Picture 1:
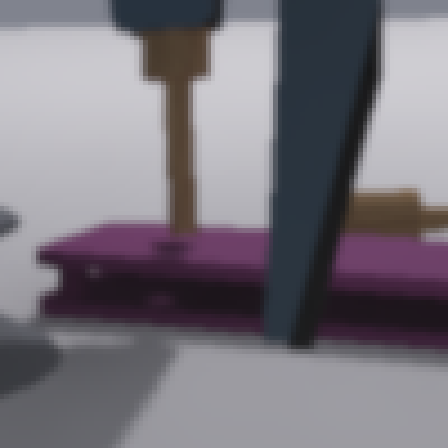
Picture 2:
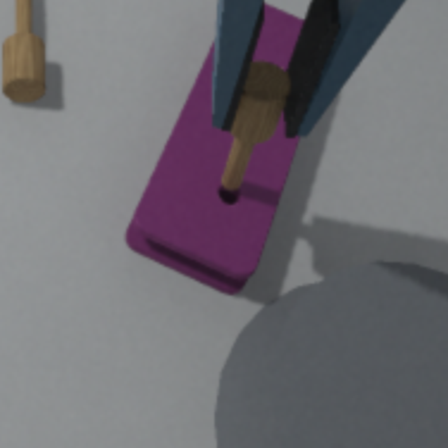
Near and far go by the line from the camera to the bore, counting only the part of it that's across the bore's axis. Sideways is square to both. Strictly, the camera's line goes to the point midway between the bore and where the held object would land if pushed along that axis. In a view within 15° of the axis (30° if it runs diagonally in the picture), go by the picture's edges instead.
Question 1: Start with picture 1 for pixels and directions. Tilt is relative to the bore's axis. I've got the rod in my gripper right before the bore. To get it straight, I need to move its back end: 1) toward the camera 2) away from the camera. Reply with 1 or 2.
1
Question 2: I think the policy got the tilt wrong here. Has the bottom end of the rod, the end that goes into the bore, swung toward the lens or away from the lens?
toward
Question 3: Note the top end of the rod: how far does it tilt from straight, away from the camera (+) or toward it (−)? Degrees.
8°
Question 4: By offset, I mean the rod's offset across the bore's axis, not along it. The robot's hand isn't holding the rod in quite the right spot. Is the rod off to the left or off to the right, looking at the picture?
It's off to the right.
